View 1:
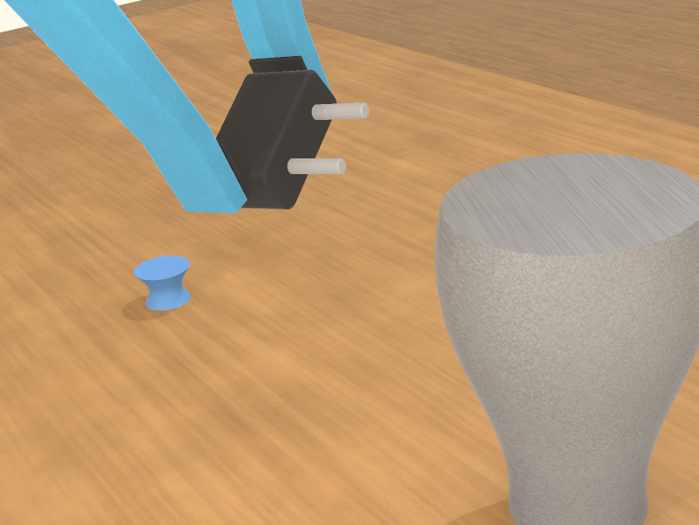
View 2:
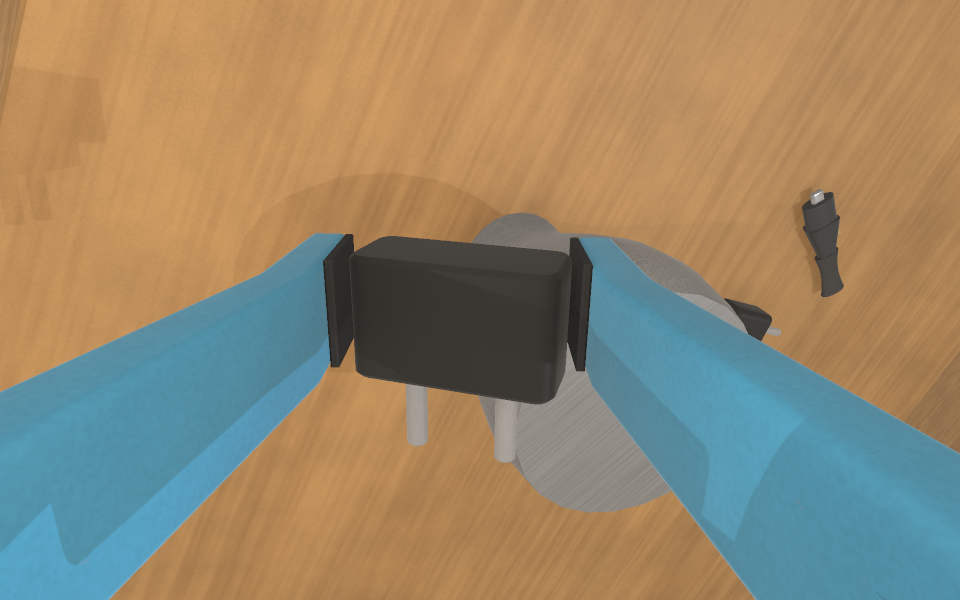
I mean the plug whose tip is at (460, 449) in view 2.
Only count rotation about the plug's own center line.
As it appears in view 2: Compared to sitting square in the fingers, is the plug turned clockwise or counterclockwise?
clockwise

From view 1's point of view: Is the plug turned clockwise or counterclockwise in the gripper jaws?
counterclockwise
